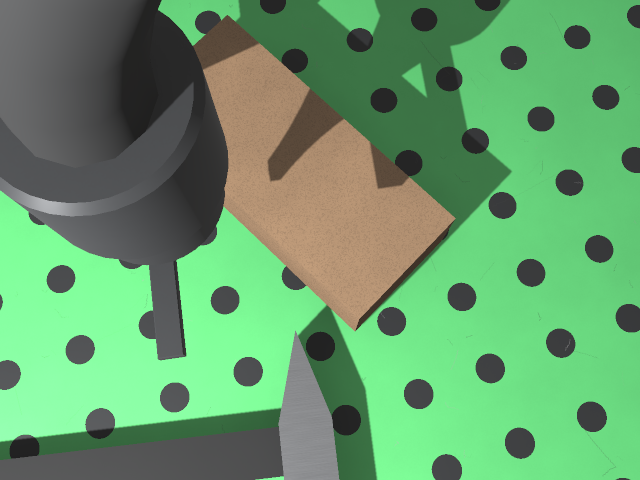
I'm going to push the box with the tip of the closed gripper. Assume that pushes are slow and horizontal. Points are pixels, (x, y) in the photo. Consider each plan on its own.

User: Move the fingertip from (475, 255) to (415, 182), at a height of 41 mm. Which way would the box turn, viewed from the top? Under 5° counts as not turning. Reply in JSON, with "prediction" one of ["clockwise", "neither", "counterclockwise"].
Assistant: {"prediction": "counterclockwise"}

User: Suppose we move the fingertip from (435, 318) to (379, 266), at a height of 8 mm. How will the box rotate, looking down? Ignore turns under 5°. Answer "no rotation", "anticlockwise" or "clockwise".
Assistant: no rotation

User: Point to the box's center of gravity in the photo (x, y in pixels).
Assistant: (291, 174)

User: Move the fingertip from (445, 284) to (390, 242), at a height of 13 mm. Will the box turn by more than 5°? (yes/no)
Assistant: no

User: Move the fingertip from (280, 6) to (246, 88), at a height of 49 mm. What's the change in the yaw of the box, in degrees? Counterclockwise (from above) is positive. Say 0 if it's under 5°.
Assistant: 14
